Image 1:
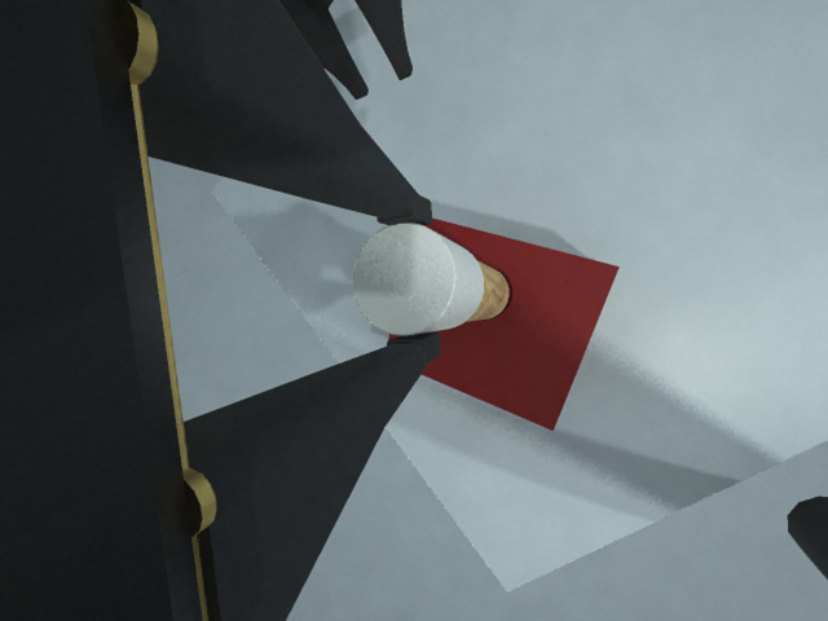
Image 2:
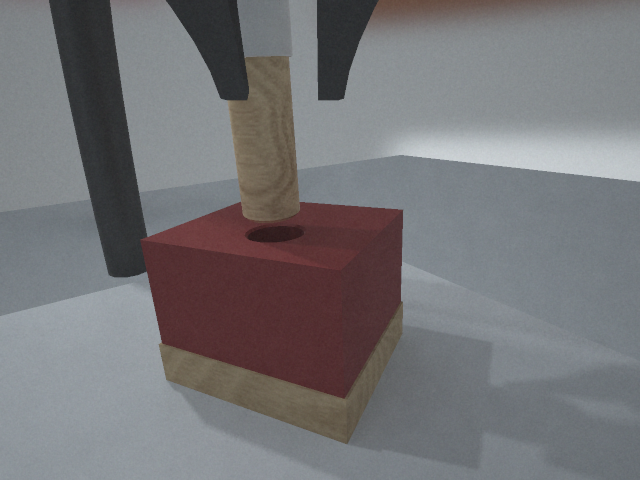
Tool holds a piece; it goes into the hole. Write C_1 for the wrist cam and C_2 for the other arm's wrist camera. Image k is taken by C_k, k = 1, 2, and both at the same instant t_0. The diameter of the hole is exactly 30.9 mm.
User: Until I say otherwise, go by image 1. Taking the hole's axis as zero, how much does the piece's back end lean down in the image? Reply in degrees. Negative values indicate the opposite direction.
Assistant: -4
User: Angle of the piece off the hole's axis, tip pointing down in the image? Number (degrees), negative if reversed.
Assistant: 4
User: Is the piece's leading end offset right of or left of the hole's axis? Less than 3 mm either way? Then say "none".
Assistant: none
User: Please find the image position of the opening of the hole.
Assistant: (484, 292)
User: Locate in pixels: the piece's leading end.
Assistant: (483, 293)
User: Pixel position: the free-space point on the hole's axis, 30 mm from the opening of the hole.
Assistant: (472, 294)
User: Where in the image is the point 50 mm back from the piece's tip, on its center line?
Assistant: (459, 289)
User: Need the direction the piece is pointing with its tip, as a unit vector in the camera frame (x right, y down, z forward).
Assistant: [0.40, -0.03, 0.92]
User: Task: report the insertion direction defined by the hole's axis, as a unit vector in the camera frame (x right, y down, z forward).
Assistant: [0.40, -0.10, 0.91]
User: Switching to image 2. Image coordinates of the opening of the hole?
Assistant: (275, 232)
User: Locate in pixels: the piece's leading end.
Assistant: (272, 214)
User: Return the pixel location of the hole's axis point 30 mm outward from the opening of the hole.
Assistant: (271, 177)
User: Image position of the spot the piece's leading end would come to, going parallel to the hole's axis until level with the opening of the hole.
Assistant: (273, 232)
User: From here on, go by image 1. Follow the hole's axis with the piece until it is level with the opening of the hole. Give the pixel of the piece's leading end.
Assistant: (486, 292)
